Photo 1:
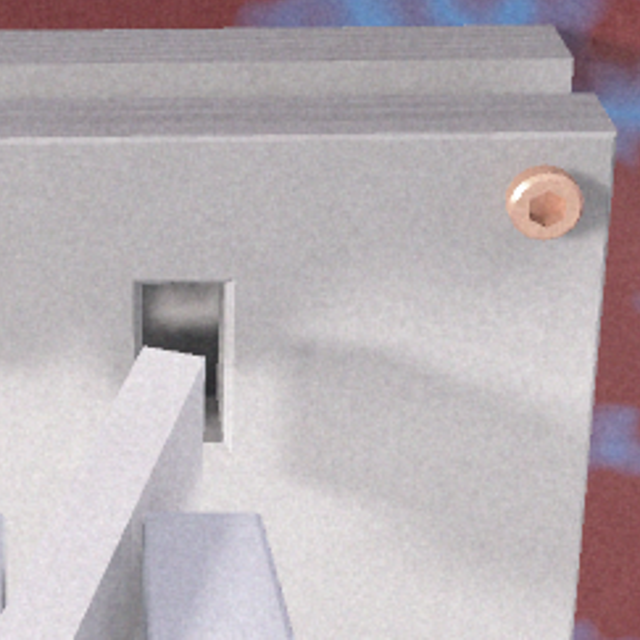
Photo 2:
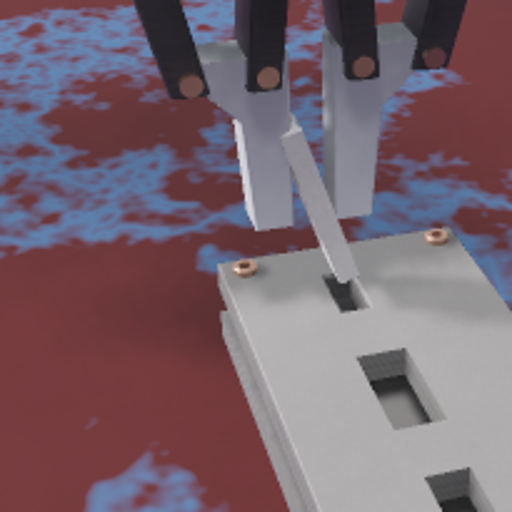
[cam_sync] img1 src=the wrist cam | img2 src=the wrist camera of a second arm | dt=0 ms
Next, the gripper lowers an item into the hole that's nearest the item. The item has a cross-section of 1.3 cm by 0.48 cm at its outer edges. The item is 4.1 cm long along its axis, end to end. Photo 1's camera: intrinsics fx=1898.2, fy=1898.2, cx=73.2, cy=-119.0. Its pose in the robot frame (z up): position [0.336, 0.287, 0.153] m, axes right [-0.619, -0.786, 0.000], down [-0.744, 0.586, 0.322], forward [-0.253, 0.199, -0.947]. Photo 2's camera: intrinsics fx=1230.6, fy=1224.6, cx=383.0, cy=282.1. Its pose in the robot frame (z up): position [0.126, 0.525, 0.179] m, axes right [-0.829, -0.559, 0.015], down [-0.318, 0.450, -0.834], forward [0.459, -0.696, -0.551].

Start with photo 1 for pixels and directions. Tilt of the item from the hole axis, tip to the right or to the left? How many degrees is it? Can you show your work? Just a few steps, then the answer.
Tip at (175, 420)
20 mm back along its center line: (96, 586)
If it were straight, that would be at (190, 597)
The difference has a component of 92.7 px to the left
At about 14.92 px/mm, that's 92.7 / 14.92 = 6.2 mm
Its back end leans asin(6.2 / 20) = 18° that way, so its tip points to the right
Answer: Right, 18 deg
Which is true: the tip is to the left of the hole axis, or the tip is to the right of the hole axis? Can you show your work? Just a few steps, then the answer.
Tip at (175, 420), hole at (183, 369)
Gap along the axis ≈ 6.8 mm
Pushed straight in, it lands at (171, 369)
Its miss has a component of 12.6 px to the left
Scale that way ≈ 12.49 px/mm
Offset = 12.6 / 12.49 = 1.0 mm
Answer: Left
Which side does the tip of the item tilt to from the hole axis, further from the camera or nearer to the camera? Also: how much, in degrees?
Further, 2 deg
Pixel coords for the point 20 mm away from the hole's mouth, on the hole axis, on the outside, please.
(199, 530)
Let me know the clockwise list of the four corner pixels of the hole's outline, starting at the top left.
(142, 288), (226, 287), (223, 447), (142, 448)
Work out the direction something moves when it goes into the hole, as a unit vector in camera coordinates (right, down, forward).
[0.00, -0.32, 0.95]
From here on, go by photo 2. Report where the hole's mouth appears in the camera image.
(346, 291)
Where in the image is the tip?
(342, 266)
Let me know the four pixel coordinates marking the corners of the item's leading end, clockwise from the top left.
(328, 257), (342, 251), (356, 277), (342, 283)
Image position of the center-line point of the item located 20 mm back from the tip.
(314, 197)
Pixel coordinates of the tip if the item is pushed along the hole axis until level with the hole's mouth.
(342, 291)
